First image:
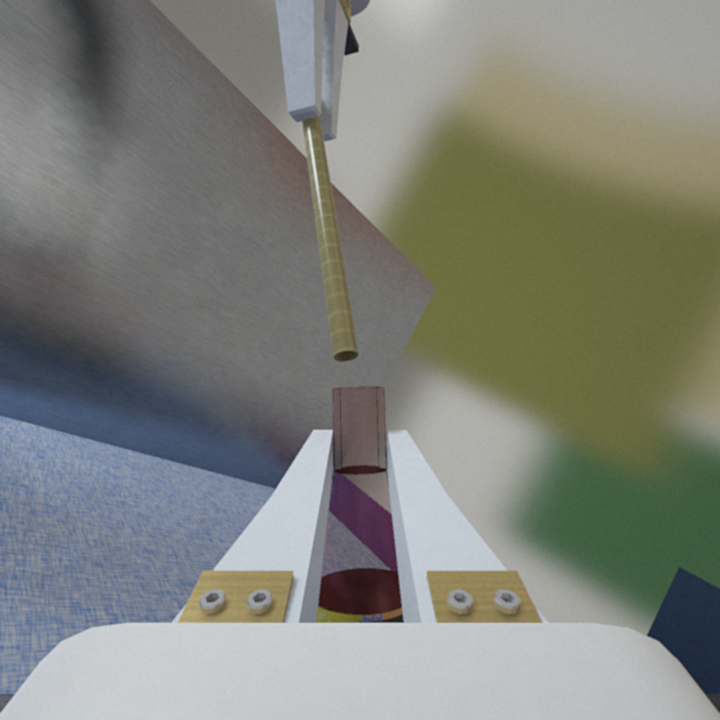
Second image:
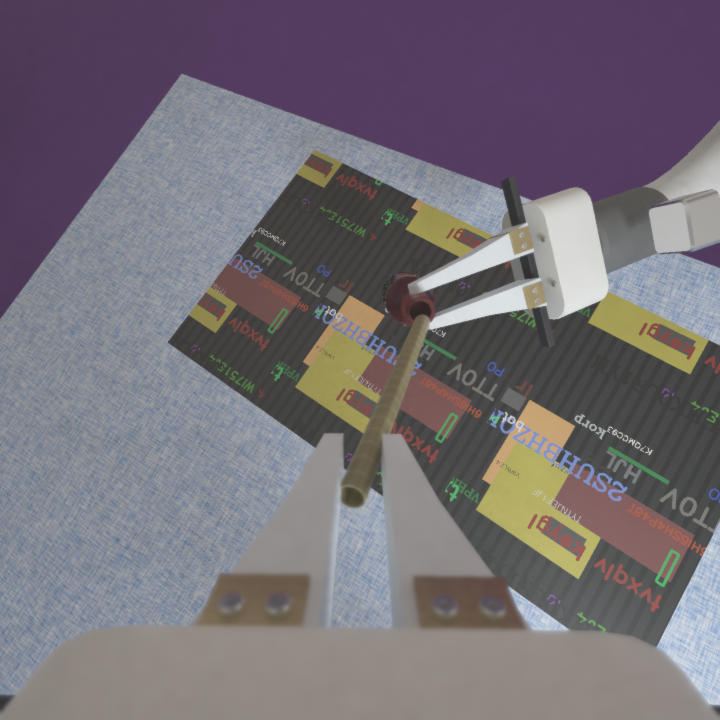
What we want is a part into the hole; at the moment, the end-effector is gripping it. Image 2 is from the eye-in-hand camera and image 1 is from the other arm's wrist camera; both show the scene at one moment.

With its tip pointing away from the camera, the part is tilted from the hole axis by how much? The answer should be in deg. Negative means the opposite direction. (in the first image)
-19

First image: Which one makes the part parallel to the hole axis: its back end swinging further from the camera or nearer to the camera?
nearer

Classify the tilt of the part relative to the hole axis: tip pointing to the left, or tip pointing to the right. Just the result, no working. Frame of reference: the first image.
right

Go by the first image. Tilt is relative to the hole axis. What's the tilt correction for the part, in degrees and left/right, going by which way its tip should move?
7° left

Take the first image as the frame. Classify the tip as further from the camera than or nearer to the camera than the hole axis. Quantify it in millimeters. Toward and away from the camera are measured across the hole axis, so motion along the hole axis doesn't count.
2 mm further

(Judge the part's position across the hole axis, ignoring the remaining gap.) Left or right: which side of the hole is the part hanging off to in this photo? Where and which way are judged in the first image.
left

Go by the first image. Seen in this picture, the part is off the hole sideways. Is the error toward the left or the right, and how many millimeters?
Toward the left, 4 mm

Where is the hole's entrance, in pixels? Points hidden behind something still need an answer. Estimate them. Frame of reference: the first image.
[358, 387]

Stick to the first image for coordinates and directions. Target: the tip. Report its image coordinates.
[346, 356]

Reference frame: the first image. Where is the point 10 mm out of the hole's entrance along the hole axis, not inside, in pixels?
[357, 361]

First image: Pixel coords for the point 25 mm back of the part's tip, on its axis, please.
[338, 302]

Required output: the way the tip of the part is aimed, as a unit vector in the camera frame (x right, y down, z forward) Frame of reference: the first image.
[0.15, 0.90, -0.41]

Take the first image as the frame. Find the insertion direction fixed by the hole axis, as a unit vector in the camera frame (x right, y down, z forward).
[0.03, 0.99, -0.11]

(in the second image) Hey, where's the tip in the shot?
[422, 321]

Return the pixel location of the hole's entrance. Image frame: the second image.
[420, 311]

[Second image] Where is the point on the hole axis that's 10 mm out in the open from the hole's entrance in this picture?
[422, 314]

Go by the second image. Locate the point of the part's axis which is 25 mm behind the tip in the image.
[416, 337]

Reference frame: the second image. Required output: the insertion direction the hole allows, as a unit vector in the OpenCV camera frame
[0.01, -0.24, 0.97]

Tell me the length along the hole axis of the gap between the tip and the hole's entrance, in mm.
13

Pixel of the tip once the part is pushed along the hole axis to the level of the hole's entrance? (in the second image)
[419, 319]

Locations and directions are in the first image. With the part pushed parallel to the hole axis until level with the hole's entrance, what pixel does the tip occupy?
[346, 388]

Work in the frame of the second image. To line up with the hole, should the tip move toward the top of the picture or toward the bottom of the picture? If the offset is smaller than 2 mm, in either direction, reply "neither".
up

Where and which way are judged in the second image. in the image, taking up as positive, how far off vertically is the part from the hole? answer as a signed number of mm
-5 mm
